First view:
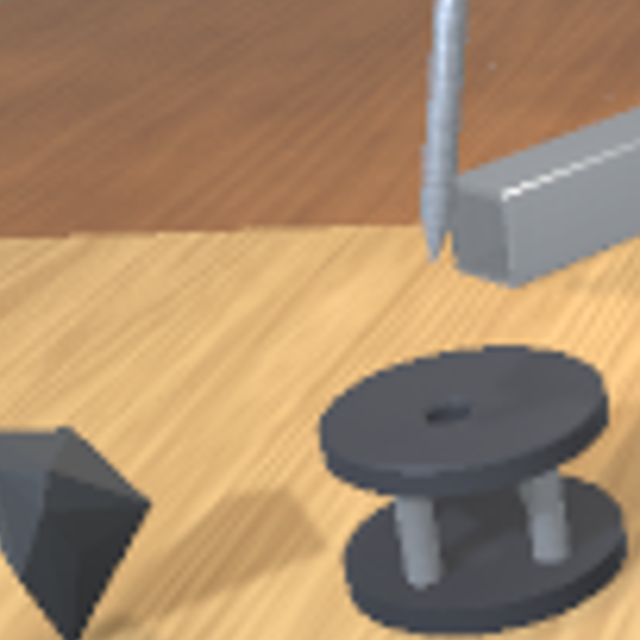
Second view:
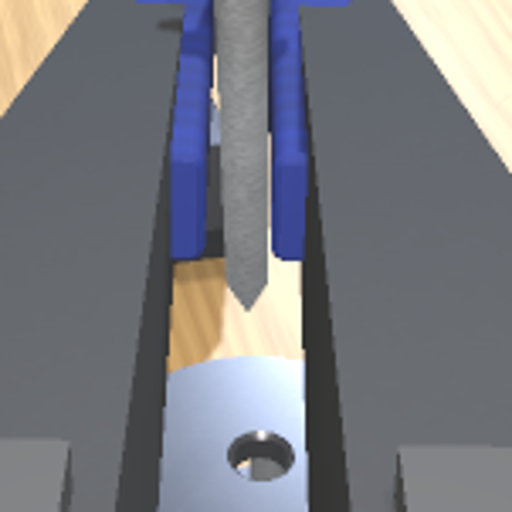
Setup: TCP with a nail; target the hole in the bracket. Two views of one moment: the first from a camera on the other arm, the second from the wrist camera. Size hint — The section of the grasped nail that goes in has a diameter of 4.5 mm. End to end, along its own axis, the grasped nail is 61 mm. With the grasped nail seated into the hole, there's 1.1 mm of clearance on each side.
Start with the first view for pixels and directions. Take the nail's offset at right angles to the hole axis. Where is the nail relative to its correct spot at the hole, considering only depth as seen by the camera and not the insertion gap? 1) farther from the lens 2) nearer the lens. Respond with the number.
2
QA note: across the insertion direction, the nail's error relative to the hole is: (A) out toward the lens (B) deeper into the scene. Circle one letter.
A
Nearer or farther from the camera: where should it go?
farther
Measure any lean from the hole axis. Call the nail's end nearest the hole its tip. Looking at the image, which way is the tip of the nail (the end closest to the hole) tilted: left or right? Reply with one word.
left
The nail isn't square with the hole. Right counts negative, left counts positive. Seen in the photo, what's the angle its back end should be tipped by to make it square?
13°
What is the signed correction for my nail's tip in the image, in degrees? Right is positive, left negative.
13°
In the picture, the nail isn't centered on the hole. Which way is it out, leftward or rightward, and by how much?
Rightward, 1.3 mm
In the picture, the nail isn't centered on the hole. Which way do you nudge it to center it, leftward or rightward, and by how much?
Leftward, 1.3 mm
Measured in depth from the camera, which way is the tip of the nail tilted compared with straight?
Toward the camera
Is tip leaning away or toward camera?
toward
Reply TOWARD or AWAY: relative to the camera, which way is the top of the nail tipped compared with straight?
AWAY
